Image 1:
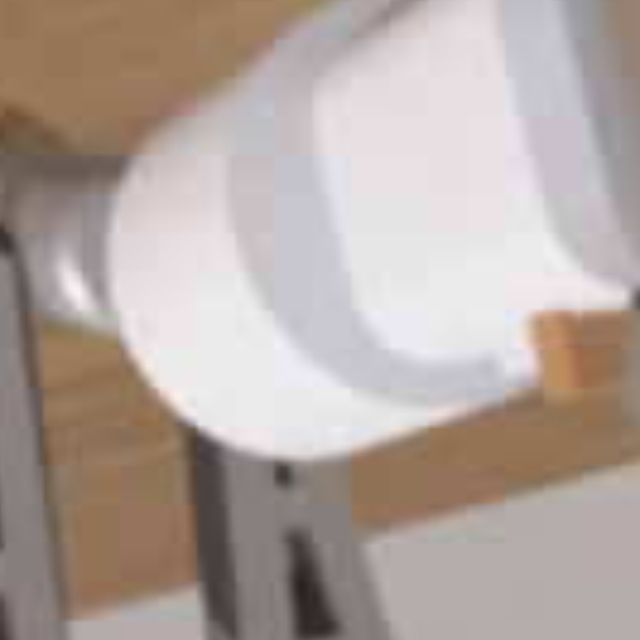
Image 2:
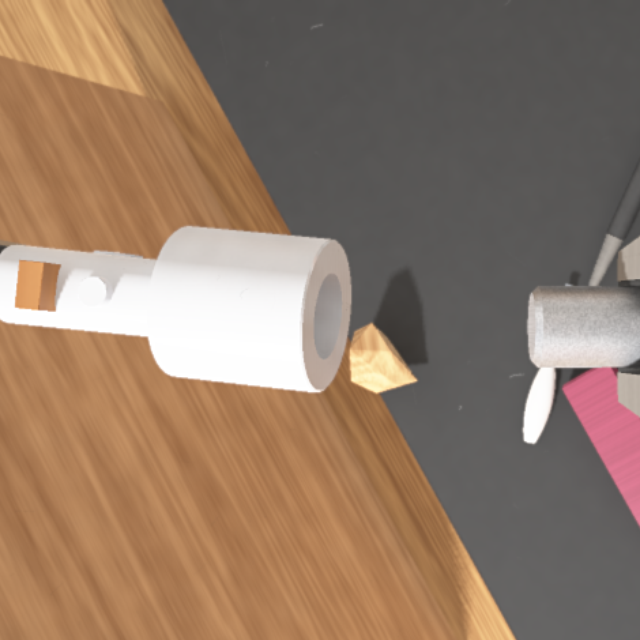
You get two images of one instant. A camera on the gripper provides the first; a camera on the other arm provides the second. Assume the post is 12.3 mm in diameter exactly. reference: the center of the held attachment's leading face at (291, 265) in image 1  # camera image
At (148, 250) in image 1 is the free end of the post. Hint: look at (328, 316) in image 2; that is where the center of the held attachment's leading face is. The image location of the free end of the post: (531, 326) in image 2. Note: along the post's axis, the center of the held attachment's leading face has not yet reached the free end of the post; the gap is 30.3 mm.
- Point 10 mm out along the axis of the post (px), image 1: (183, 258)
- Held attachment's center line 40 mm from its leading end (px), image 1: (564, 125)
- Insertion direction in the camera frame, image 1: [-0.26, 0.01, 0.97]
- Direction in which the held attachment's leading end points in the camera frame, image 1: [-0.31, 0.23, 0.92]
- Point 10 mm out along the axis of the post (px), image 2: (465, 326)
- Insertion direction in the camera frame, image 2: [1.00, 0.00, 0.09]
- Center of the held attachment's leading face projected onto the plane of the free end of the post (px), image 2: (531, 316)
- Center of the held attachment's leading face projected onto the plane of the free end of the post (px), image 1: (169, 241)
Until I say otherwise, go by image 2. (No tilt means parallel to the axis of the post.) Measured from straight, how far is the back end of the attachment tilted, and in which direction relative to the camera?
12°, away from the camera
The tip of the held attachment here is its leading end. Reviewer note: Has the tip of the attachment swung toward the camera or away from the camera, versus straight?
The tip has swung 12° toward the camera.
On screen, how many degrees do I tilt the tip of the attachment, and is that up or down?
6°, up
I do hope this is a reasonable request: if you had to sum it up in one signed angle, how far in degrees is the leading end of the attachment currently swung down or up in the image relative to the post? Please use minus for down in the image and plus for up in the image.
-6°
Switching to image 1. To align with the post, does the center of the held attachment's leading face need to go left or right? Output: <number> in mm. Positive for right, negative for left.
-1
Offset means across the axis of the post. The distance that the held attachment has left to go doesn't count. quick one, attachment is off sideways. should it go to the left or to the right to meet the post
to the left
